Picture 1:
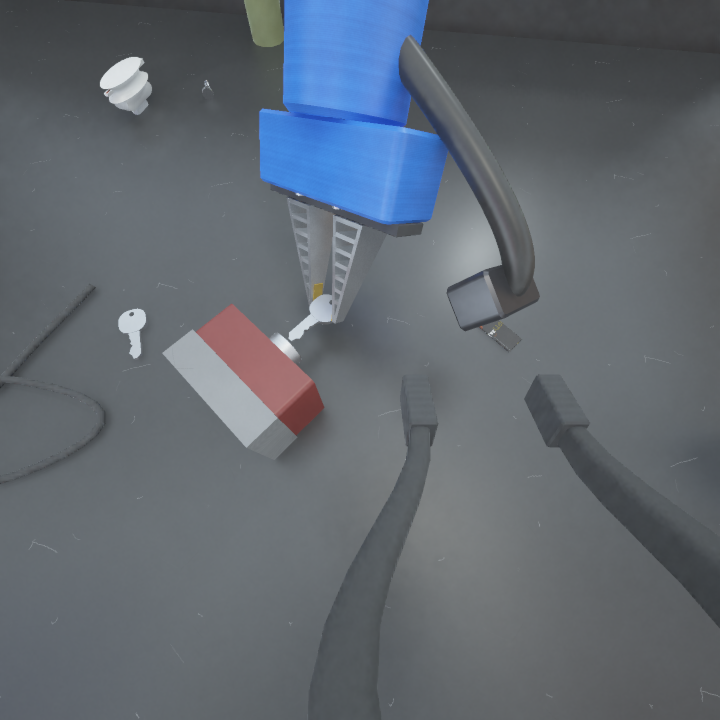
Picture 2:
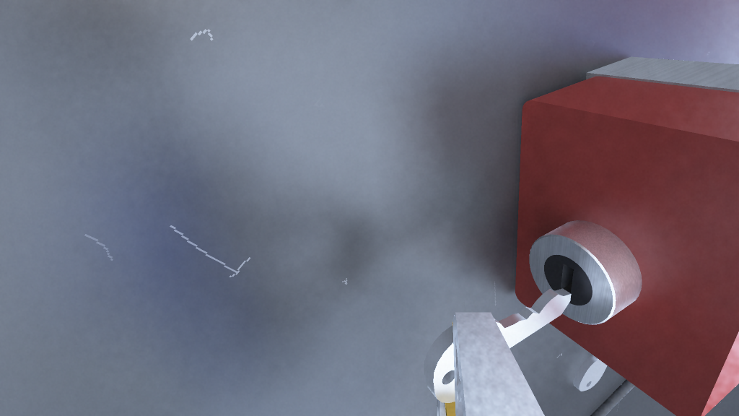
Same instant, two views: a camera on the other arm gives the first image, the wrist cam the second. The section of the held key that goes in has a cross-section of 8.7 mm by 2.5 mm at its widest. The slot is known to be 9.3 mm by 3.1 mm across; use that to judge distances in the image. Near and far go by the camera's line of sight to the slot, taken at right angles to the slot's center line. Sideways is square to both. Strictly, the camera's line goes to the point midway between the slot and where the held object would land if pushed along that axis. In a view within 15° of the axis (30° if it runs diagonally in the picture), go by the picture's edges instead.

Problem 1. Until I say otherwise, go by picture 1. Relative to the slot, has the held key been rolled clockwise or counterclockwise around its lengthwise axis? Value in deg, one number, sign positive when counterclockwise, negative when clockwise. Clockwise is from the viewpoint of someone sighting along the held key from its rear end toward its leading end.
0
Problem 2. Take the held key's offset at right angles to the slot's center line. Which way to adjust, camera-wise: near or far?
Far.
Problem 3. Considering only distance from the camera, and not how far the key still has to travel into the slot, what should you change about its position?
Move it farther from the camera
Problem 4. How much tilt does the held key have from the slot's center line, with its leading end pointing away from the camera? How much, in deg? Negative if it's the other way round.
0
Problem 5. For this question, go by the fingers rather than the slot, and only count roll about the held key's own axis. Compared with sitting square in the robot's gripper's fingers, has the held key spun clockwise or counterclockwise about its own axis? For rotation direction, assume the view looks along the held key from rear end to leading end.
counterclockwise
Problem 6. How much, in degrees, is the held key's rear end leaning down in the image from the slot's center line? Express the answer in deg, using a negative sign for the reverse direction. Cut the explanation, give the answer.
0
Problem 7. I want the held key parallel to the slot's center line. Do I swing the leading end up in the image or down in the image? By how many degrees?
0°
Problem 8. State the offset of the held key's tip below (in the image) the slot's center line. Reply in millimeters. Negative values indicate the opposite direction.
-3
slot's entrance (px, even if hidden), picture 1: (289, 346)
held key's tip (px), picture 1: (290, 340)
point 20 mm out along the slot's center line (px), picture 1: (310, 327)
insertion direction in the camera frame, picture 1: [-0.69, 0.67, -0.27]
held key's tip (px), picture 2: (566, 294)
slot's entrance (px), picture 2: (566, 280)
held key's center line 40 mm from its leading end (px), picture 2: (444, 371)
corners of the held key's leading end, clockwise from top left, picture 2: (562, 288), (571, 293), (570, 301), (561, 295)
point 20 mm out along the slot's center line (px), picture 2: (511, 313)
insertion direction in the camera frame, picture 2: [0.87, -0.36, 0.34]
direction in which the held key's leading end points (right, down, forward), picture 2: [0.87, -0.36, 0.34]
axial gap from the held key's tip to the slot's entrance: 3 mm
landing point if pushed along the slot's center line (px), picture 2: (574, 289)
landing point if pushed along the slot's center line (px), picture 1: (286, 343)
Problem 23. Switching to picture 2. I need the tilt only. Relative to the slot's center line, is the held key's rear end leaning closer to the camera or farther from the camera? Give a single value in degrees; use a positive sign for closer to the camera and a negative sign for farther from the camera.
0
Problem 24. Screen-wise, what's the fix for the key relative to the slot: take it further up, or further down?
Take it further up on the screen.
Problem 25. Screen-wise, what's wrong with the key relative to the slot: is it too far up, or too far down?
It's too far down on the screen.
